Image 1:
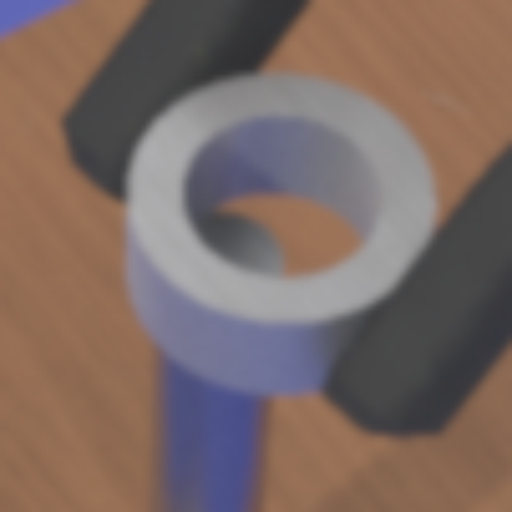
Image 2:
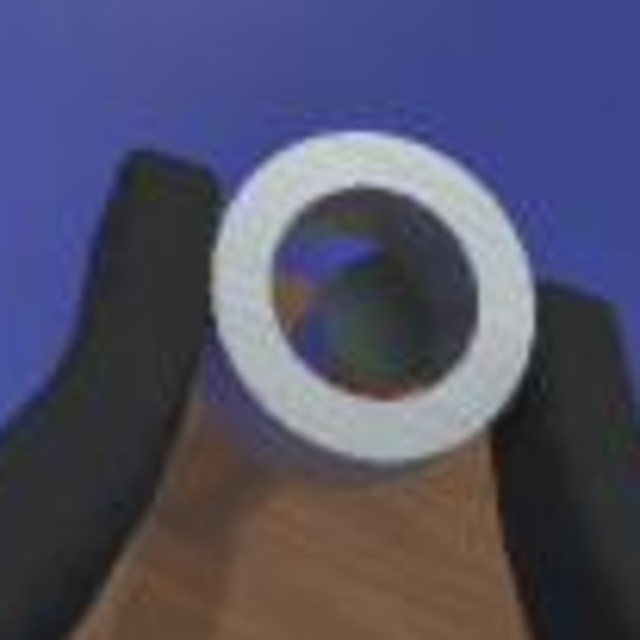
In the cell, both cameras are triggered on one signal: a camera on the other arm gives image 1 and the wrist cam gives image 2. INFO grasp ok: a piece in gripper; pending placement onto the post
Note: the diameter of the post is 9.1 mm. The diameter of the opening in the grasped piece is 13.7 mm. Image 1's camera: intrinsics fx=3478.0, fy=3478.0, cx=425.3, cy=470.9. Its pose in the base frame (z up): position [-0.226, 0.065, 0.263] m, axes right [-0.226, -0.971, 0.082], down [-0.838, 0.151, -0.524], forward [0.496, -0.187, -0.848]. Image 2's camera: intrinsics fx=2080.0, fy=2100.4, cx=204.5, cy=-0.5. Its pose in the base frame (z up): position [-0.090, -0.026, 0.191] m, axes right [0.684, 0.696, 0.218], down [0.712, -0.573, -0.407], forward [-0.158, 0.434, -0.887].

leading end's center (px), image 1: [275, 272]
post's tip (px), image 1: [219, 262]
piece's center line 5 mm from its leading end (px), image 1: [279, 231]
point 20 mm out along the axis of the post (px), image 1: [229, 86]
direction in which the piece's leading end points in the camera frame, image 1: [-0.08, 0.52, 0.85]
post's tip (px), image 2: [388, 317]
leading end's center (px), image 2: [335, 331]
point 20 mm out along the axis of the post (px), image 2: [490, 223]
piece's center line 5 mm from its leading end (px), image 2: [356, 309]
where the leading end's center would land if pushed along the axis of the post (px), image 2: [333, 332]
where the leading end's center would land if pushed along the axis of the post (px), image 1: [275, 276]

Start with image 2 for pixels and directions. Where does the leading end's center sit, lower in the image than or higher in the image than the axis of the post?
lower

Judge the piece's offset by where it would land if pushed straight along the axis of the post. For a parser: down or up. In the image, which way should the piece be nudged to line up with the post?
up

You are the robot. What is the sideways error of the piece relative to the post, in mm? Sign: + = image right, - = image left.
-4 mm

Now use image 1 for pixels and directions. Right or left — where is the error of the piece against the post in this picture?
Right

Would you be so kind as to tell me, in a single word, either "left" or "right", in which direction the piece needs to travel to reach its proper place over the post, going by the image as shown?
left
